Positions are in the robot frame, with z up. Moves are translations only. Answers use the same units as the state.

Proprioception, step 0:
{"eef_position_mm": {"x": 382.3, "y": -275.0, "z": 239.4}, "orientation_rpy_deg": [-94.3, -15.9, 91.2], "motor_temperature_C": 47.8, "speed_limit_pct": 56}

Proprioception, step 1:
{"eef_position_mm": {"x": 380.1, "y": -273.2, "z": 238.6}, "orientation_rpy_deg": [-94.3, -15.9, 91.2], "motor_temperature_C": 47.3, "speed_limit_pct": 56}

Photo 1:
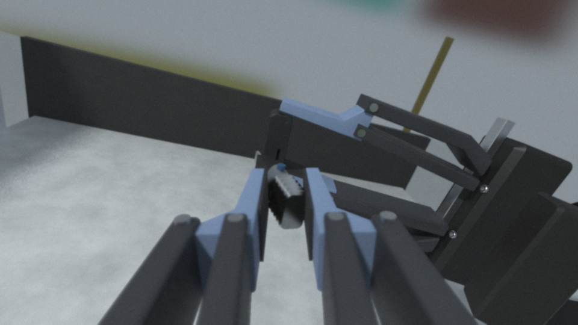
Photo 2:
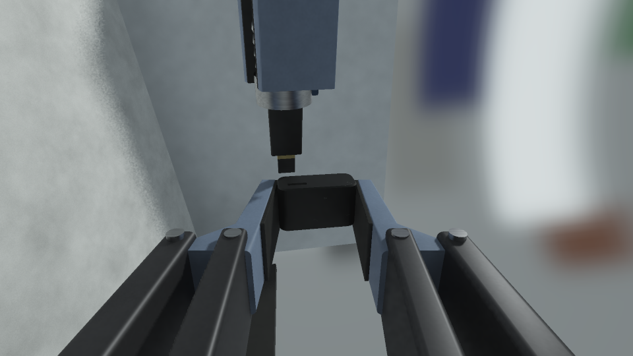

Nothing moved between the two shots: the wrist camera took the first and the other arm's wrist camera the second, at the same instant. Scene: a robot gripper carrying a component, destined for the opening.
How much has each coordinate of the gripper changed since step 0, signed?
{"x": -2.2, "y": 1.8, "z": -0.8}
